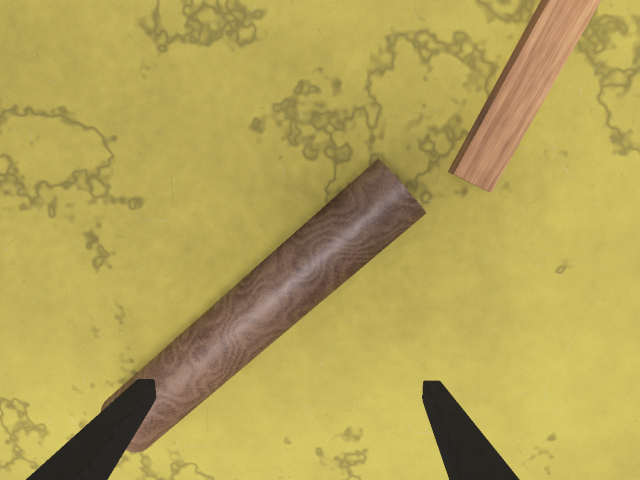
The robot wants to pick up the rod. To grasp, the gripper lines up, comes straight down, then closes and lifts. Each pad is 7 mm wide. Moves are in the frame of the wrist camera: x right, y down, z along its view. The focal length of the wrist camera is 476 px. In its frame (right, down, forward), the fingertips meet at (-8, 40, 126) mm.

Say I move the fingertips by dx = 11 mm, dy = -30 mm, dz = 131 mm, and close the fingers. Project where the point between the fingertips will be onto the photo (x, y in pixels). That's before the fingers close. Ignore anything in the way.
(324, 257)

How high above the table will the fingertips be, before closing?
25 mm

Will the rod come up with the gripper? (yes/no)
no
